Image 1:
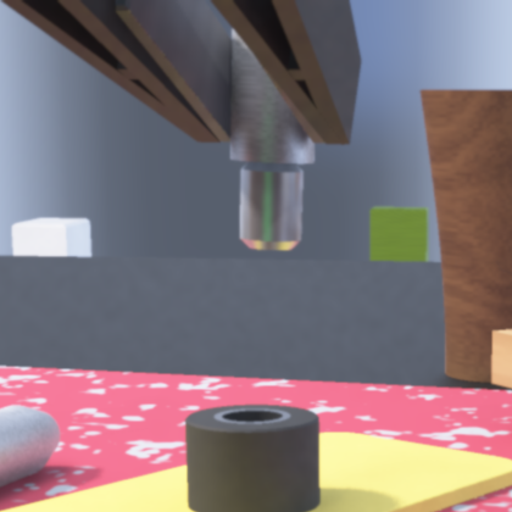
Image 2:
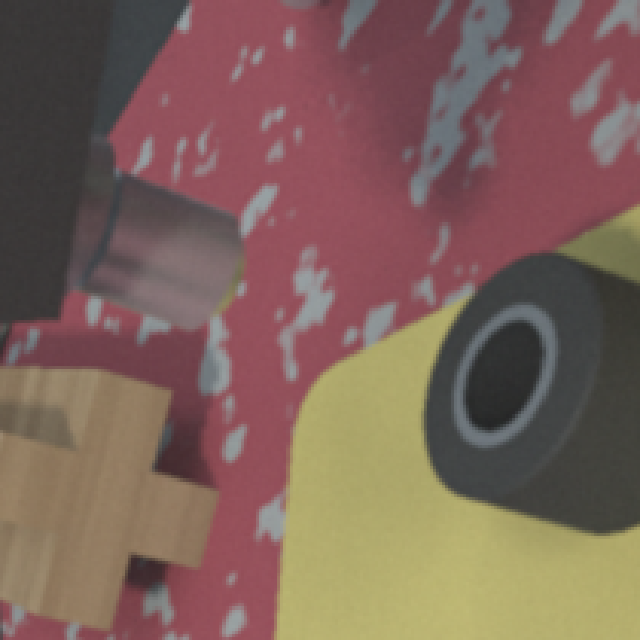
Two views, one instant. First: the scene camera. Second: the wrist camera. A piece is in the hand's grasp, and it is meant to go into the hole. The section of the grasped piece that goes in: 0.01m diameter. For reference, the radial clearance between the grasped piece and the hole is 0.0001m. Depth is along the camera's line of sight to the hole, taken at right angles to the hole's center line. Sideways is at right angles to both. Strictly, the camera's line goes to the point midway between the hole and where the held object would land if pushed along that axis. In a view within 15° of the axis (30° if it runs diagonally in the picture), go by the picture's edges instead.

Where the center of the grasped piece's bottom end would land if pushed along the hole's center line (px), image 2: (482, 364)
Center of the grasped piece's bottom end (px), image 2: (222, 277)

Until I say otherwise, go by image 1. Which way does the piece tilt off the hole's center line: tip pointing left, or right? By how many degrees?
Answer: 2° left

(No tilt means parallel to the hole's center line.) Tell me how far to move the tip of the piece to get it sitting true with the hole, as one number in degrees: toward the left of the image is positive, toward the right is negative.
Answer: -2°

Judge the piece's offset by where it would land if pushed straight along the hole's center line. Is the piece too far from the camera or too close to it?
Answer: Too far from the camera, by 0.7 mm.
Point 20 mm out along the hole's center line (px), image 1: (250, 297)
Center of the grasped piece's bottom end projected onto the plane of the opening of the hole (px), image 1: (273, 415)
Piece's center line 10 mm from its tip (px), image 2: (118, 238)
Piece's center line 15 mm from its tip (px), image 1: (272, 154)
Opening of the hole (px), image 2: (503, 376)
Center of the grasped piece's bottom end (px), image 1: (270, 247)
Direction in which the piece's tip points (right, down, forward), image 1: [-0.05, 0.97, 0.24]
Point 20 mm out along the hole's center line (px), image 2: (319, 314)
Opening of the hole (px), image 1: (252, 416)
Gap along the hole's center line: 28.0 mm
